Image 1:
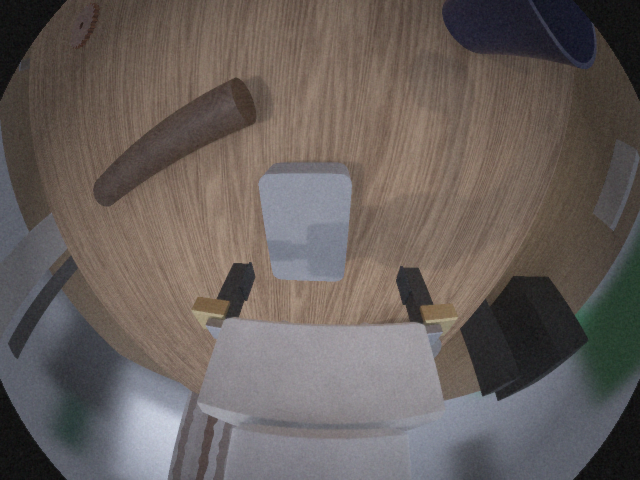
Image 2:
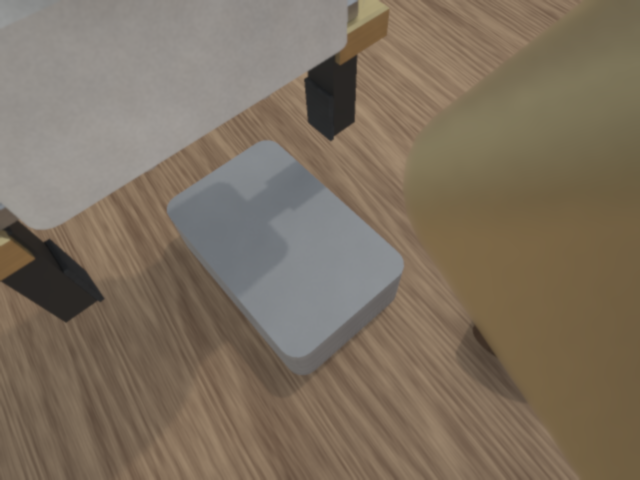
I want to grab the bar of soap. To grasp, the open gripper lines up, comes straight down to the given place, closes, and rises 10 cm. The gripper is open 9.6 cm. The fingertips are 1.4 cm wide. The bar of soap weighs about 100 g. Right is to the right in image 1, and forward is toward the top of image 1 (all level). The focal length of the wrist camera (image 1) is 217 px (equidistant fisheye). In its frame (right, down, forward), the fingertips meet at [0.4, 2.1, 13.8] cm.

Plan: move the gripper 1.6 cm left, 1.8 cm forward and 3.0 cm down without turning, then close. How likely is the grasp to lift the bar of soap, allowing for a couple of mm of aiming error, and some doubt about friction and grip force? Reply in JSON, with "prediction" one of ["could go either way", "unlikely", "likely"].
{"prediction": "likely"}

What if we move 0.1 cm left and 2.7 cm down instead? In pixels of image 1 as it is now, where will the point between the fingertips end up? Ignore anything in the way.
[325, 247]

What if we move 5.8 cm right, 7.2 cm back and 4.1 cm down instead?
[381, 296]
